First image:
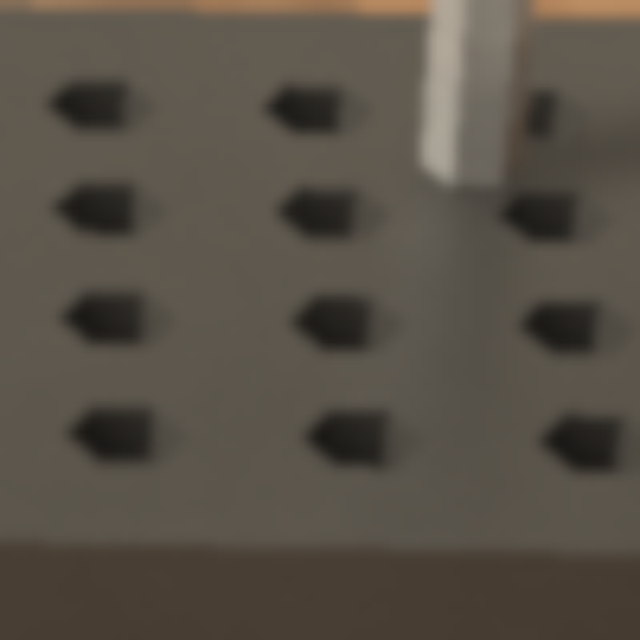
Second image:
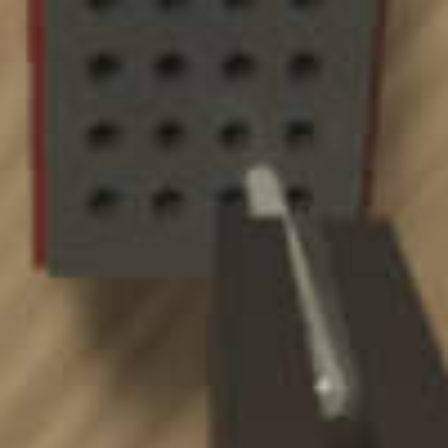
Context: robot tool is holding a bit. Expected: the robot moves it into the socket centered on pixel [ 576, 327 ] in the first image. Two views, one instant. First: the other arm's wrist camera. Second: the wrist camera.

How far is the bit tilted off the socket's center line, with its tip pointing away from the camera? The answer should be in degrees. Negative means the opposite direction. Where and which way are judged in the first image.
+2

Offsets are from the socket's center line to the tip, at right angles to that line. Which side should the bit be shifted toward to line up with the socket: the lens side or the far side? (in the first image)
the lens side

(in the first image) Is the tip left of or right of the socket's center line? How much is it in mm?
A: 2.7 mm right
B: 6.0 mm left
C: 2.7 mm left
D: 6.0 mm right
B

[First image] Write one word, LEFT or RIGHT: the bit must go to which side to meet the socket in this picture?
RIGHT

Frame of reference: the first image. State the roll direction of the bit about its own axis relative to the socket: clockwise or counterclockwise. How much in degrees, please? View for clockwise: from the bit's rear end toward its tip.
Unclear from this view: probably between 5 degrees clockwise and 23 degrees counterclockwise. I'd look again from closer, or from another side.
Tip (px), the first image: (471, 166)
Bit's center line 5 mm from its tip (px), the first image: (478, 77)
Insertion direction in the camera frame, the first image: [-0.02, 0.72, 0.69]
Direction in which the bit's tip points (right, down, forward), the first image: [0.03, 0.70, 0.71]
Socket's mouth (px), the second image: (168, 202)
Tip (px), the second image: (260, 180)
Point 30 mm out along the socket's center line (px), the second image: (183, 284)
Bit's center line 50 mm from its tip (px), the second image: (298, 307)
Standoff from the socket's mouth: 0.3 mm
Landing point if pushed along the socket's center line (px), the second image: (260, 179)
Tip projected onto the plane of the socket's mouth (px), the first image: (471, 172)
